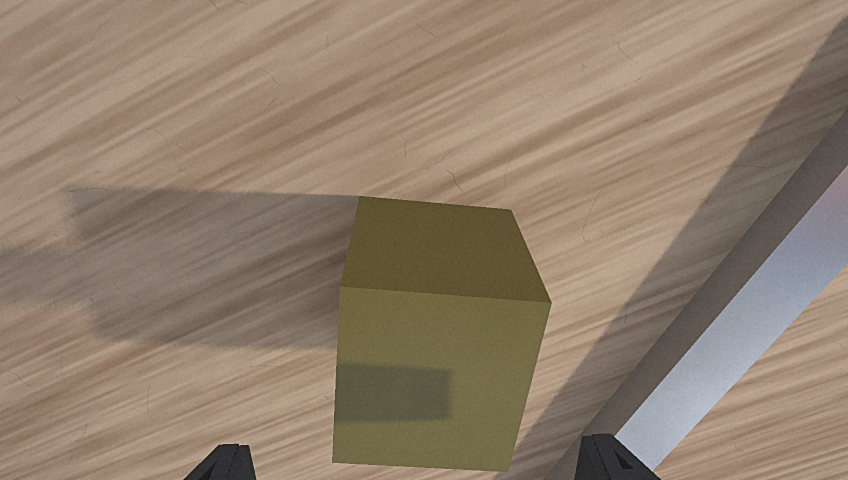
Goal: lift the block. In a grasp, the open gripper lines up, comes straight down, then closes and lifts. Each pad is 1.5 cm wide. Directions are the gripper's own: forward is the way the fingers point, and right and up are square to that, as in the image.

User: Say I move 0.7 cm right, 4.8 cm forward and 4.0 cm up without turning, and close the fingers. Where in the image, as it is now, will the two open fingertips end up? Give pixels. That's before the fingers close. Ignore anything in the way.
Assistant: (309, 194) and (570, 190)

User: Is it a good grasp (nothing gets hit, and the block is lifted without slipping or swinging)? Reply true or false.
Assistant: false

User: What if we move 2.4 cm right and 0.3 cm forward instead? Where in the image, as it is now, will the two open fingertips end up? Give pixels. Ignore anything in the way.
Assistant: (374, 455) and (684, 447)

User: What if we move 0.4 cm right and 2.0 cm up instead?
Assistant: (259, 394) and (609, 385)

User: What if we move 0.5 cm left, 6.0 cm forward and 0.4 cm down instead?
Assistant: (291, 314) and (504, 310)

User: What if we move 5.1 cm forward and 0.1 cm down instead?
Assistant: (302, 323) and (527, 318)
